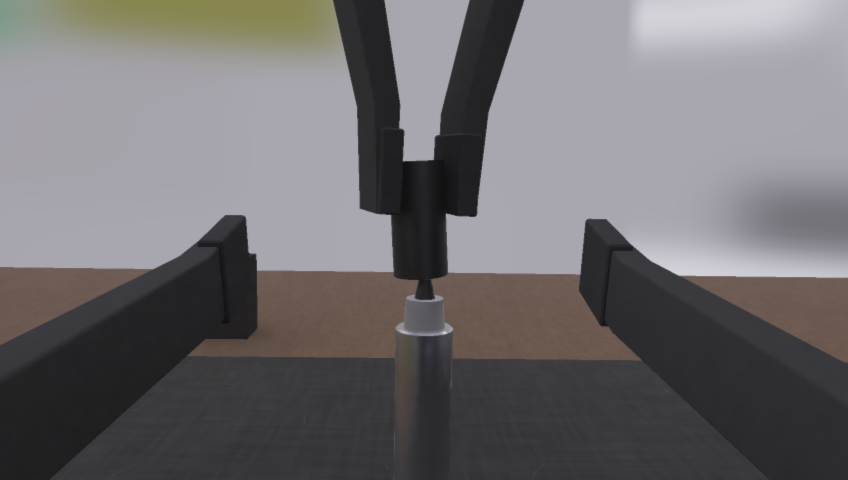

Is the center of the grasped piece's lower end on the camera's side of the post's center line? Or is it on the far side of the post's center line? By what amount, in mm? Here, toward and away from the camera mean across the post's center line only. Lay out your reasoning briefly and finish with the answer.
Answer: Leading end at (420, 275), post at (425, 278)
Gap along the axis ≈ 1.0 mm
Pushed straight on, it lands at (420, 278)
Its miss has a component of 0.6 px away from the camera
Scale that way ≈ 0.61 px/mm
Offset = 0.6 / 0.61 = 1.0 mm
Final answer: 1.0 mm to the far side
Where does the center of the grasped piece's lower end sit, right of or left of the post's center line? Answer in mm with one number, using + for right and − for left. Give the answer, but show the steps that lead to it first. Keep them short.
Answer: Leading end at (420, 275), post at (425, 278)
Gap along the axis ≈ 1.0 mm
Pushed straight on, it lands at (420, 278)
Its miss has a component of 4.1 px left
Scale that way ≈ 3.5 px/mm
Offset = 4.1 / 3.5 = 1.2 mm
Final answer: -1.2
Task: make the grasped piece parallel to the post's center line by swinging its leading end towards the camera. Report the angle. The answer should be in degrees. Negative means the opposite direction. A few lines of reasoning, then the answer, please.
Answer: If it were straight, the grasped piece would be seen about 80° from end-on
It's seen about 80° from end-on
Its tail end leans 80 - 80 = 0°
Final answer: 0
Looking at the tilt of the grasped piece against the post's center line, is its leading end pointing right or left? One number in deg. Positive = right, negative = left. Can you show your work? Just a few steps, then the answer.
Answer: Leading end at (420, 275)
30 mm back along its center line: (416, 169)
If it were straight, that would be at (422, 169)
The difference has a component of 6.1 px left
At about 3.56 px/mm, that's 6.1 / 3.56 = 1.7 mm
Its tail end leans asin(1.7 / 30) = 3° that way, so its leading end points right
Final answer: 3
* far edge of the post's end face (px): (425, 277)
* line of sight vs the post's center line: 80 deg
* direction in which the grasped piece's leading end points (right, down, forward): [0.04, 0.99, 0.12]
